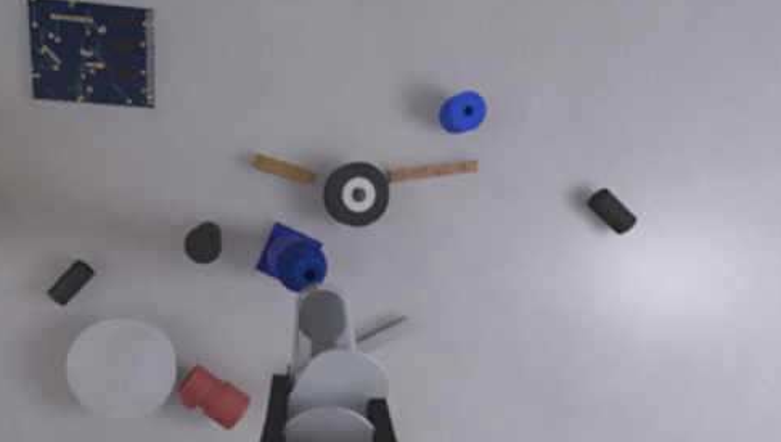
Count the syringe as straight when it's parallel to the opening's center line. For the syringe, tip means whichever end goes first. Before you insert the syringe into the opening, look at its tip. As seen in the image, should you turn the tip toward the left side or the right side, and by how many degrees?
The left side, 8 degrees
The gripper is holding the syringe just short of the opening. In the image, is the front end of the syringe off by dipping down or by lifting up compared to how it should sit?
up
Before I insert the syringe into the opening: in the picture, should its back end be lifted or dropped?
Lifted
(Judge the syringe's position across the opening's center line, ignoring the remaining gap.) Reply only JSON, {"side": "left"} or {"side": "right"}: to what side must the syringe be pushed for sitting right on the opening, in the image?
{"side": "right"}
